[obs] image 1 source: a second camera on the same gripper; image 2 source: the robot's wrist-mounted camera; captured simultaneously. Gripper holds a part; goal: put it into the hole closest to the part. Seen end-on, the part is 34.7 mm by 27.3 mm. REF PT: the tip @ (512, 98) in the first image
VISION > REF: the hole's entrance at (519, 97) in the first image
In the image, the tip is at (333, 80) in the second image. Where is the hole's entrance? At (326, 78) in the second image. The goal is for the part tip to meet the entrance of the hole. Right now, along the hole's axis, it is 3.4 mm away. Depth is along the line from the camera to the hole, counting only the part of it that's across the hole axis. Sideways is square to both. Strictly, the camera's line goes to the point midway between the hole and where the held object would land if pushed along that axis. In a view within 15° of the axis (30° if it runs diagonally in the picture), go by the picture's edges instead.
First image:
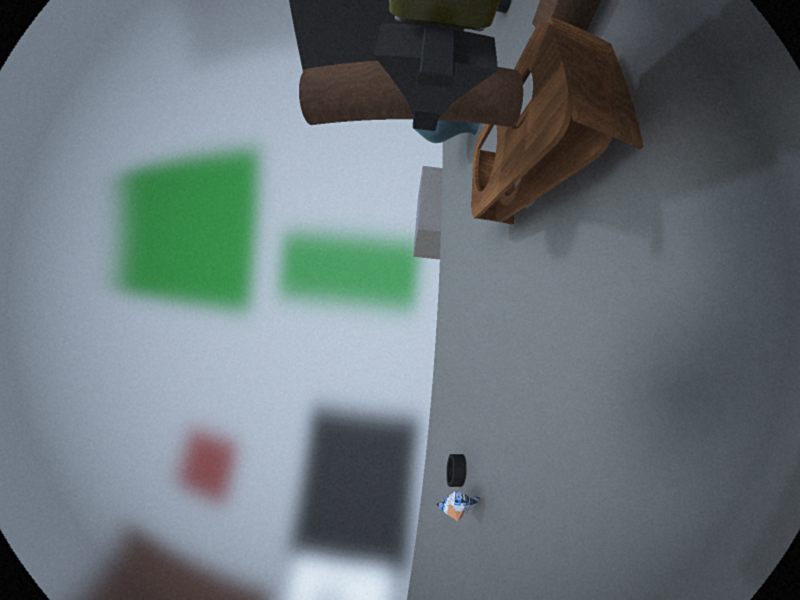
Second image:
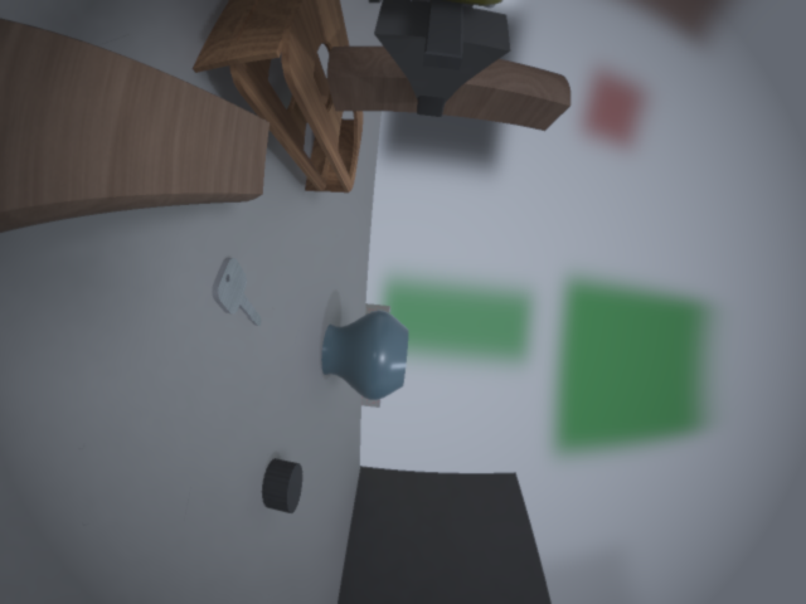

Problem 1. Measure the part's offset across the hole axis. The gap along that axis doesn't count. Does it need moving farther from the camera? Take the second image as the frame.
No.
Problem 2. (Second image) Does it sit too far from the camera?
Yes.
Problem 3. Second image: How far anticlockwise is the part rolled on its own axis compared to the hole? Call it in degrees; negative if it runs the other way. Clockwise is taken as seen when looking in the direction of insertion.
0
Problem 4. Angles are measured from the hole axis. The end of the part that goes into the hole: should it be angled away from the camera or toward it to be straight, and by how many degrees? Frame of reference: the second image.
Away from the camera, 5°
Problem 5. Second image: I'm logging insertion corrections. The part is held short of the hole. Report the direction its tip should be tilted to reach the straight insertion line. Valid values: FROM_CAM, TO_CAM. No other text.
FROM_CAM
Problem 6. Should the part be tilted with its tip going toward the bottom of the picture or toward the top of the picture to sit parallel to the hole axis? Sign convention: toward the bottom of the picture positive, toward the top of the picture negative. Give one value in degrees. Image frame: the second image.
-1
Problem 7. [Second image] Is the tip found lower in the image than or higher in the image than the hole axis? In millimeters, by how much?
1.3 mm lower
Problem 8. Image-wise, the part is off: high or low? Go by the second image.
Low
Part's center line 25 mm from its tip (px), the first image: (468, 92)
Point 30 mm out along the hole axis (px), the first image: (466, 86)
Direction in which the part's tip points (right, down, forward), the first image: [1.00, 0.03, -0.05]
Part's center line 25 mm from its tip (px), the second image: (386, 79)
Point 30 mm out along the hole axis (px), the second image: (389, 78)
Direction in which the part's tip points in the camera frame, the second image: [-1.00, -0.02, -0.06]
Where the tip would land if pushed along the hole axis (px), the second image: (326, 80)
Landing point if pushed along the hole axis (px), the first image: (518, 99)
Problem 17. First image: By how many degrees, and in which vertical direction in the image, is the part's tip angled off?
5° up
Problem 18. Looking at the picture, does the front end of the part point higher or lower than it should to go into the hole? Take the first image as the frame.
higher
